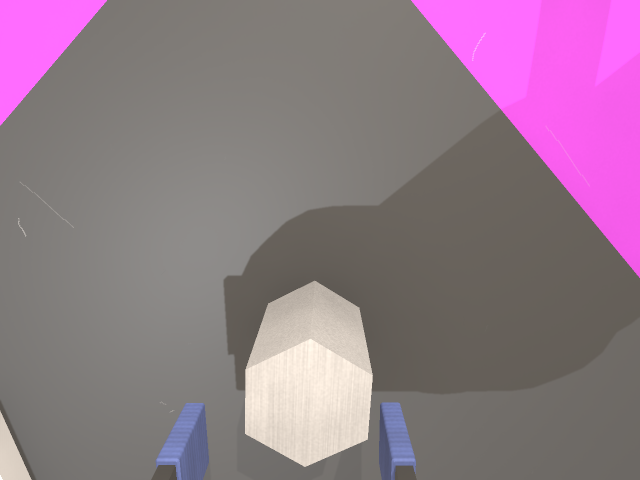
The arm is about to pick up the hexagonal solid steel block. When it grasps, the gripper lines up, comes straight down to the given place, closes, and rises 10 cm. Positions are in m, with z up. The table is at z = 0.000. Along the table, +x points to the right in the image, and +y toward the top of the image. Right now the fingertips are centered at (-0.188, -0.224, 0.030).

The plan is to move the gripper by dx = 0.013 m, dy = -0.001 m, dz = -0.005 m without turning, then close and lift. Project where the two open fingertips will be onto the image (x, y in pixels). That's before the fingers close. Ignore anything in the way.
(253, 426) and (419, 426)

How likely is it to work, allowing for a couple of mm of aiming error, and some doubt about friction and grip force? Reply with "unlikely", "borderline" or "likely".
unlikely

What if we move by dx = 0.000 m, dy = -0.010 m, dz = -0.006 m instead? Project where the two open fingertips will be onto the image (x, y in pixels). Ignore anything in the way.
(214, 449) and (375, 449)

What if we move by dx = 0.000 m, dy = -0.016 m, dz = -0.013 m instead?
(220, 449) and (372, 449)

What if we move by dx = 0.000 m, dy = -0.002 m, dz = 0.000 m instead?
(207, 439) and (378, 439)
